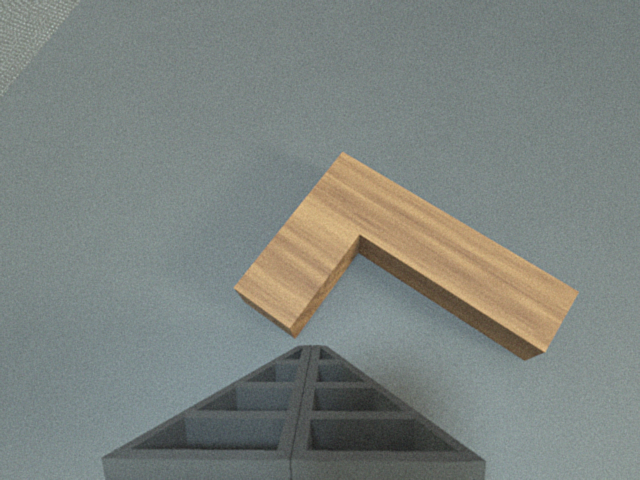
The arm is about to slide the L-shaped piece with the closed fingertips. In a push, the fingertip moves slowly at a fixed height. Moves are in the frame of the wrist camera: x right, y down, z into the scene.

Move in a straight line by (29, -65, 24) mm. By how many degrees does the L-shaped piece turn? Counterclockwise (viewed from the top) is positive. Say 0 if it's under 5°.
-37

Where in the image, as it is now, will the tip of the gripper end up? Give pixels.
(392, 169)

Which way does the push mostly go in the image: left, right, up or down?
up

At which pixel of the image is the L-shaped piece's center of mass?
(391, 257)

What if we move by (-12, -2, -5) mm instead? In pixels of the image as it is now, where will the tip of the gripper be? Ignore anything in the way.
(273, 361)

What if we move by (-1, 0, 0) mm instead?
(309, 365)
